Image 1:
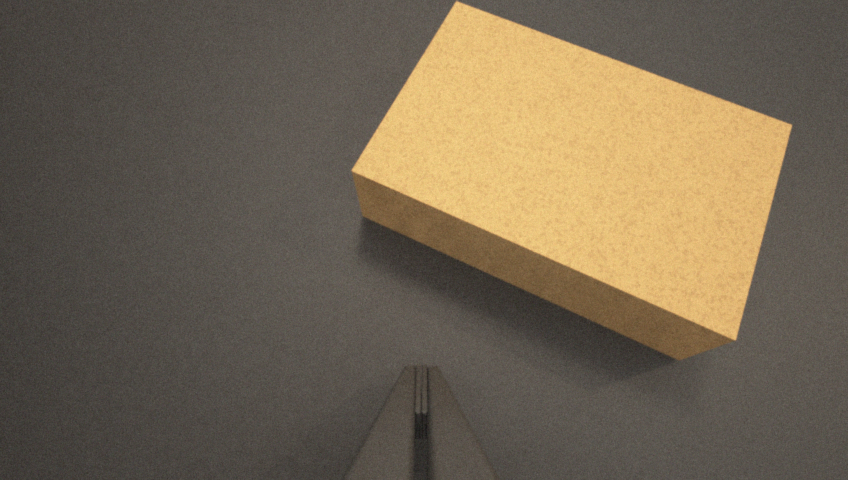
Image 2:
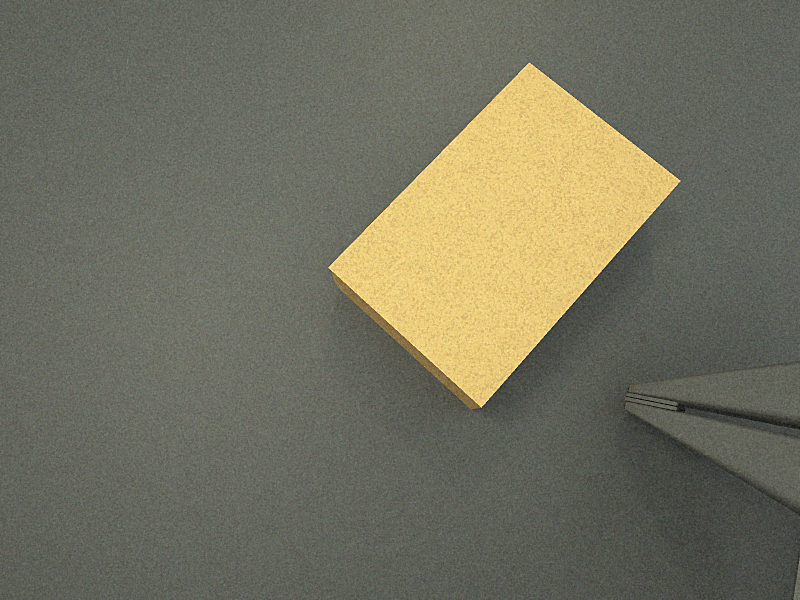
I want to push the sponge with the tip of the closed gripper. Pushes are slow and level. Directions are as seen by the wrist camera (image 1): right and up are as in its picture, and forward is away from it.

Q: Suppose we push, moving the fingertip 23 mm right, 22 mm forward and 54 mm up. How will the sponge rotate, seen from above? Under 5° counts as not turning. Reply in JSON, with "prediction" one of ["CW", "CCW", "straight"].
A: {"prediction": "CW"}

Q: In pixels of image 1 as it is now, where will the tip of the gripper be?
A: (501, 166)
